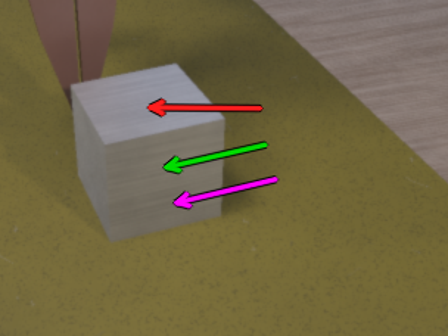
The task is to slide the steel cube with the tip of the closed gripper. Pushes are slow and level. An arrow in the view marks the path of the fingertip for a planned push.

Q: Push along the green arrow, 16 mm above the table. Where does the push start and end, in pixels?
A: From [265, 144] to [166, 167]

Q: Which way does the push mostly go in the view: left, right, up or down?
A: left

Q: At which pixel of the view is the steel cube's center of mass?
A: [144, 149]

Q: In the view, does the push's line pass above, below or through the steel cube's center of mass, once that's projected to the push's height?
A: Through it

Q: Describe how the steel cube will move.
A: It slides along with almost no turn.
